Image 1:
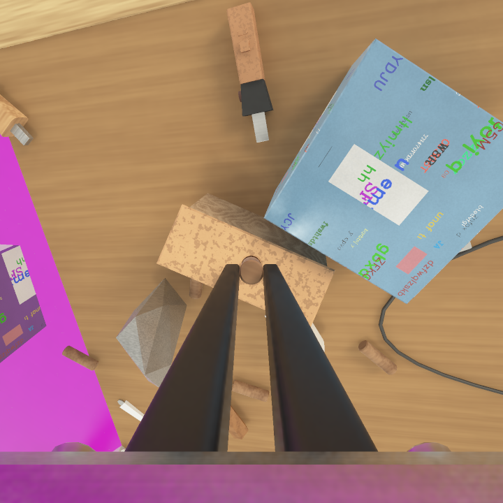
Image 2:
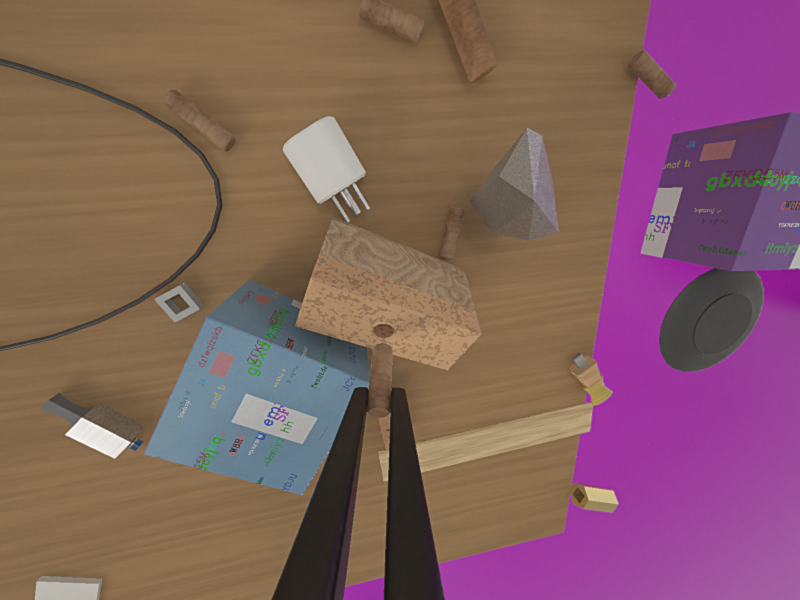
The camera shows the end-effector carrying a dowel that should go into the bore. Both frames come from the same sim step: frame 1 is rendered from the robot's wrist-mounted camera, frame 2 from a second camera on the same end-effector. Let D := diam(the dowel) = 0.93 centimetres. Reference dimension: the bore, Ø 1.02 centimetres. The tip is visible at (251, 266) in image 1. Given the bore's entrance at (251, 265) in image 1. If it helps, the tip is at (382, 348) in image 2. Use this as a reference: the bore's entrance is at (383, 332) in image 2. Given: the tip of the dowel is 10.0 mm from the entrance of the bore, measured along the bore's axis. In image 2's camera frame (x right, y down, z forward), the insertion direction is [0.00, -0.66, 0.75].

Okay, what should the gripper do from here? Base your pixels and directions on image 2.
It's lined up and straight, so guide it straight in.
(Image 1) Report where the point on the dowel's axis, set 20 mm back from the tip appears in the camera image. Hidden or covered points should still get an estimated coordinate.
(251, 269)
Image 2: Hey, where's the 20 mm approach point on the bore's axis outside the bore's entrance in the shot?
(381, 366)
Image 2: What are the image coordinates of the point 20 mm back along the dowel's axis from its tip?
(380, 386)
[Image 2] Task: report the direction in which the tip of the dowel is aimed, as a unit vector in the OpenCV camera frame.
[0.01, -0.66, 0.75]
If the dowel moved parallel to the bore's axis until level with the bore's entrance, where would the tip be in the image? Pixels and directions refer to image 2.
(383, 332)
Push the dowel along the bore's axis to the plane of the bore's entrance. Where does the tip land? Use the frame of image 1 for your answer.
(251, 265)
